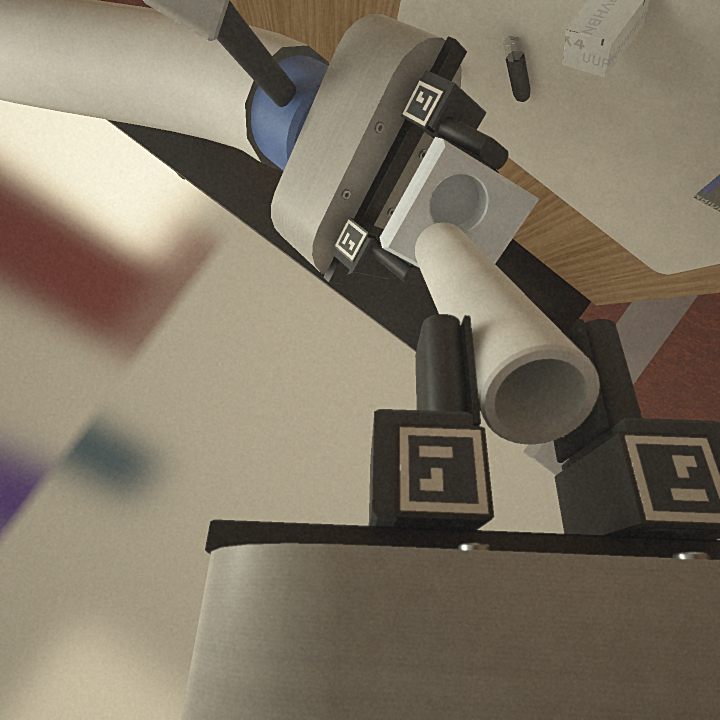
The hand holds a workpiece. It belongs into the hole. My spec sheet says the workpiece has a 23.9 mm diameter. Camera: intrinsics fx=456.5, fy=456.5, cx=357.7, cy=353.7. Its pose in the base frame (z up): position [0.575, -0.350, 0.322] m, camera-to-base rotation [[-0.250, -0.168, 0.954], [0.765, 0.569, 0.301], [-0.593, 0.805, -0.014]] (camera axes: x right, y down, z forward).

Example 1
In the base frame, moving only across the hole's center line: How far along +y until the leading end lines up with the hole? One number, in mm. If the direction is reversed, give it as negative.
-8.0

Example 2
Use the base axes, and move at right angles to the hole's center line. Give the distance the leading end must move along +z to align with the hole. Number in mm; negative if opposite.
-17.3

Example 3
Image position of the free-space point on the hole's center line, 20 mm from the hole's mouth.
[469, 213]

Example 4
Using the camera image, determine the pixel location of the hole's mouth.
[458, 204]

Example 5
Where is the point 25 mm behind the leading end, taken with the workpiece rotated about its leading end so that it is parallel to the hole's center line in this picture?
[452, 265]

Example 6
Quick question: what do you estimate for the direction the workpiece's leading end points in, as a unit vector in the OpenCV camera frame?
[0.00, -0.44, 0.90]

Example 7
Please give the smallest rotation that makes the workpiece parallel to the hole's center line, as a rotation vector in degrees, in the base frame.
[-1, 0, -2]

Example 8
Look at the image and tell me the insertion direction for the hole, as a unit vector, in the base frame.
[0.93, -0.01, -0.38]

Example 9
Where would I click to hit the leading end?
[441, 249]

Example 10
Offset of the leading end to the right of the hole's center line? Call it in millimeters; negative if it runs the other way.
-5.9

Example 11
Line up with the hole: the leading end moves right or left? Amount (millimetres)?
5.9 mm right

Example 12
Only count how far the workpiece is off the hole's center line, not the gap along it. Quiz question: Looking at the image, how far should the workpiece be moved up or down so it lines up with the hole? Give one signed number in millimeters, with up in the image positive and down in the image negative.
+19.5 mm

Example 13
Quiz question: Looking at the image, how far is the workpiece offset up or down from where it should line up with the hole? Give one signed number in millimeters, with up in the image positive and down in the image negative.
-19.5 mm

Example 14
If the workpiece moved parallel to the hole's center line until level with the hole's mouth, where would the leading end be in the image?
[441, 249]

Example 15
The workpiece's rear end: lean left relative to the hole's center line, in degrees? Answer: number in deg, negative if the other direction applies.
1

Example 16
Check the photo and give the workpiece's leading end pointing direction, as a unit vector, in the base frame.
[0.93, 0.02, -0.37]

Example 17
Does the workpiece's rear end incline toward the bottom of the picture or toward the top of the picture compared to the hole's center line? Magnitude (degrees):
1° up
